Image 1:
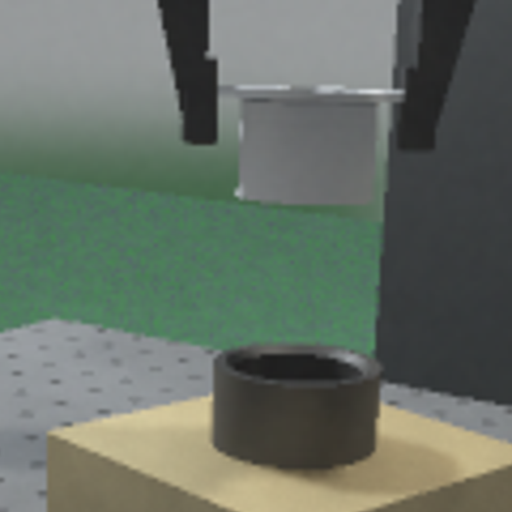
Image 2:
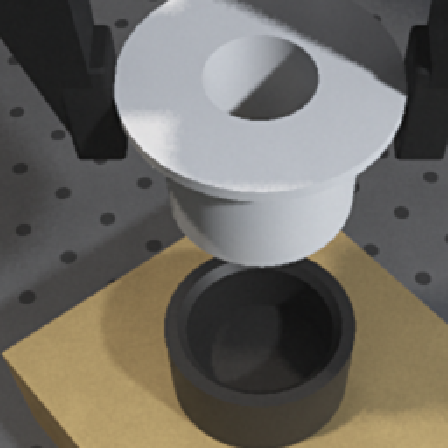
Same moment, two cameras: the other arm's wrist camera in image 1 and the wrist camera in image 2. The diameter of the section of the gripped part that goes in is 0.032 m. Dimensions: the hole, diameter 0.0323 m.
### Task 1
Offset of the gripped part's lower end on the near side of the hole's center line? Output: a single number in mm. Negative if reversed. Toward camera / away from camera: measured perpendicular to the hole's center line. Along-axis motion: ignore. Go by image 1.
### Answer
+0.1
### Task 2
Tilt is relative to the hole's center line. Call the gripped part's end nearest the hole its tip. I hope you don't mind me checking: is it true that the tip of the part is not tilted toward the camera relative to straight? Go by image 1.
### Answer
No
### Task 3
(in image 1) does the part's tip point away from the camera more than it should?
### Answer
no
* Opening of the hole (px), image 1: [297, 363]
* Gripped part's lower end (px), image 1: [305, 198]
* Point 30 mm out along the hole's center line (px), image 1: [303, 241]
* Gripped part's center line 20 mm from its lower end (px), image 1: [309, 110]
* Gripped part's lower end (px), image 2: [260, 190]
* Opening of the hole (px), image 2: [260, 323]
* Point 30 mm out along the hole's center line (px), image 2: [260, 230]
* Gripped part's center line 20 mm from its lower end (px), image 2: [260, 101]
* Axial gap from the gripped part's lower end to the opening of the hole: 40.2 mm
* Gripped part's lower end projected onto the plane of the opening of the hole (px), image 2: [260, 322]
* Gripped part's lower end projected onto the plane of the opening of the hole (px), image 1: [297, 363]
